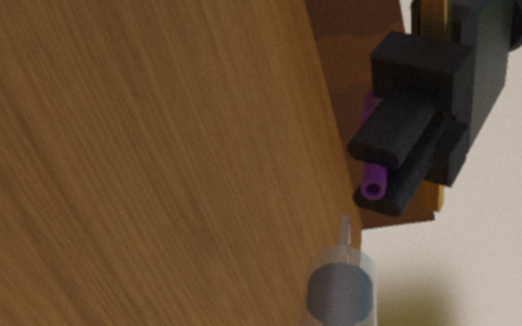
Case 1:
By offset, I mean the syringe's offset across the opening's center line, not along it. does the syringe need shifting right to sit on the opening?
yes
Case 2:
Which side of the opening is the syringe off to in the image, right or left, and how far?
Left, 7.5 mm
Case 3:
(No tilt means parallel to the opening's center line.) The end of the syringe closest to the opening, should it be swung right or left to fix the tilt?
It should be swung right.
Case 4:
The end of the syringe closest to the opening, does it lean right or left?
It leans left.
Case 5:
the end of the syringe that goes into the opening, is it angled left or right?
left
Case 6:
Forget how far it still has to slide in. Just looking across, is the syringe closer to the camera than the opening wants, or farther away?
farther away
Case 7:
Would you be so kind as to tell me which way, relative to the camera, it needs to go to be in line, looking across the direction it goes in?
Toward the camera
